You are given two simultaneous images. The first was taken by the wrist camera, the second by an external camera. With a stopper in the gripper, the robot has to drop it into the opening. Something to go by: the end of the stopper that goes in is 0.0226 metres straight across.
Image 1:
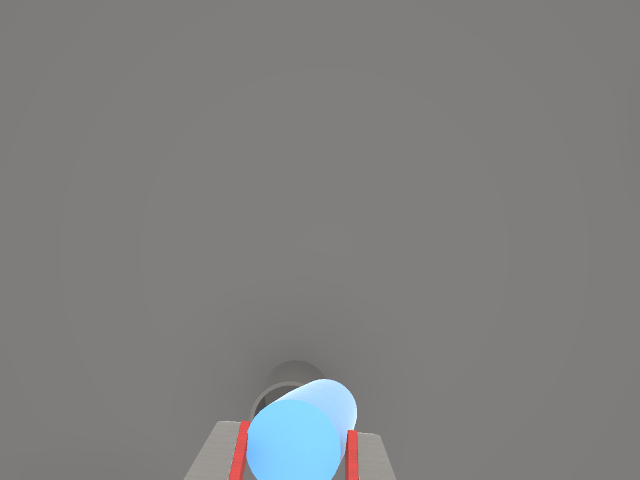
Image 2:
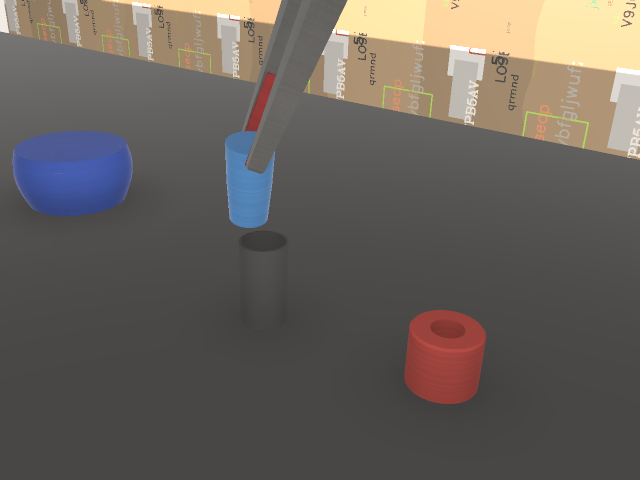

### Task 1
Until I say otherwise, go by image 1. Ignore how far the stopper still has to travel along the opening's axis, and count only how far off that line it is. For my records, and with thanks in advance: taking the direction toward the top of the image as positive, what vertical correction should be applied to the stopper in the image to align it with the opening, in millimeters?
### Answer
-5.3 mm
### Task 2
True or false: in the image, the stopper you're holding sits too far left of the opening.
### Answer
False
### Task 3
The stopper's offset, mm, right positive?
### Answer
11.1 mm
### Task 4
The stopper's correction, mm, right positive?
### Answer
-11.1 mm
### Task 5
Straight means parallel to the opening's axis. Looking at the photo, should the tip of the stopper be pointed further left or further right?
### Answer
It should be pointed further left.
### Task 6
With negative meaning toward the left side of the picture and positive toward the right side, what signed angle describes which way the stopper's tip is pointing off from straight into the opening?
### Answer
+11°
